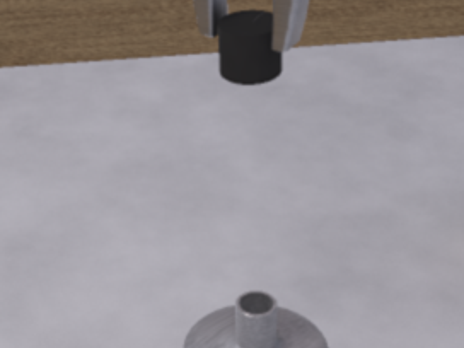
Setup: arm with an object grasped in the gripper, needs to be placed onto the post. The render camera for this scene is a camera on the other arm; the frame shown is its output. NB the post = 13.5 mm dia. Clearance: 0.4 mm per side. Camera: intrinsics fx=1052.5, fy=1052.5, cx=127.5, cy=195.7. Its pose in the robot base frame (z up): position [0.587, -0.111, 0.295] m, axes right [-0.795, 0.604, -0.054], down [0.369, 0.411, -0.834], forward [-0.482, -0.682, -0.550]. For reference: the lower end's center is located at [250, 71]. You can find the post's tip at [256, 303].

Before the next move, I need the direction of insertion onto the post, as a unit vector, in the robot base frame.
[0.00, 0.00, -1.00]

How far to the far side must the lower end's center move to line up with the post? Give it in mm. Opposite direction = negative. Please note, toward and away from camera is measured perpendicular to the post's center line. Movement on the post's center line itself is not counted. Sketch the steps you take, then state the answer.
Lower end at [250, 71], post at [256, 303]
Gap along the axis ≈ 84.2 mm
Pushed straight on, it lands at [248, 306]
Its miss has a component of 4.0 px to the near side
Scale that way ≈ 1.98 px/mm
Offset = 4.0 / 1.98 = 2.0 mm
Answer: 2.0

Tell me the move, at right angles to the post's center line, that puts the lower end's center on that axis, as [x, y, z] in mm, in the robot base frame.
[-3.3, 0.3, 0.0]

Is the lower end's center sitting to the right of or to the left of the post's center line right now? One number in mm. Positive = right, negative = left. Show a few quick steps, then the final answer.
Lower end at [250, 71], post at [256, 303]
Gap along the axis ≈ 84.2 mm
Pushed straight on, it lands at [248, 306]
Its miss has a component of 8.2 px left
Scale that way ≈ 3.13 px/mm
Offset = 8.2 / 3.13 = 2.6 mm
Answer: -2.6

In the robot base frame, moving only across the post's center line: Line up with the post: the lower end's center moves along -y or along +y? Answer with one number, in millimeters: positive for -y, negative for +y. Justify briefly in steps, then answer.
Move right ≈ 2.6 mm, along [-0.73, 0.69, 0.00]
Move to the far side ≈ 2.0 mm, along [-0.69, -0.73, 0.00]
y: 2.6 × 0.69 + 2.0 × -0.73 = 0.3 mm
Answer: -0.3

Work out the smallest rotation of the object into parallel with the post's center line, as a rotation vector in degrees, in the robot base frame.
[-2, -1, 0]
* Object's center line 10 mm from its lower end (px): [249, 38]
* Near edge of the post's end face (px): [256, 316]
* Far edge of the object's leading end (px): [251, 58]
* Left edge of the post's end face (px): [235, 302]
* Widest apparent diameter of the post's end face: 42 px
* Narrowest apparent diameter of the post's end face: 26 px
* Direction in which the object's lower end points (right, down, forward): [0.09, 0.84, 0.54]
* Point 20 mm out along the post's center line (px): [257, 253]
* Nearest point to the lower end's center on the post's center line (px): [260, 68]
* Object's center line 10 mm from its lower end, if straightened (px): [251, 38]
